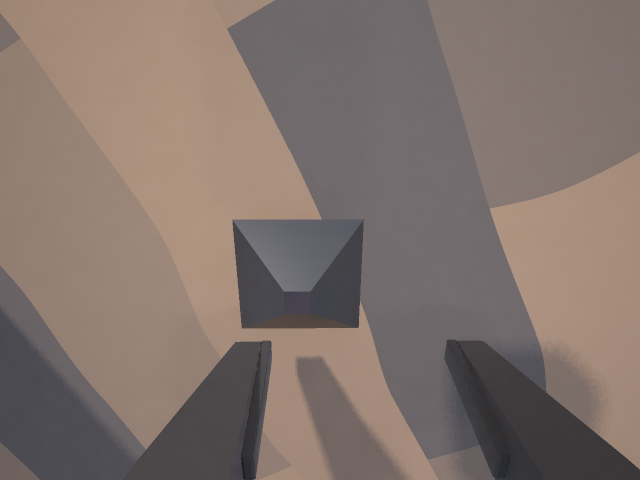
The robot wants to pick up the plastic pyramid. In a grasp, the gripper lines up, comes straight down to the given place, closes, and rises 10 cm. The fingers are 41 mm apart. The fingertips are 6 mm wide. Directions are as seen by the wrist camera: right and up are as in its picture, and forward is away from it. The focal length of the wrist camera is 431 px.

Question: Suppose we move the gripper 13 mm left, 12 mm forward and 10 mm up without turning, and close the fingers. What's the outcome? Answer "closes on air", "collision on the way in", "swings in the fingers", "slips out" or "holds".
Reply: slips out
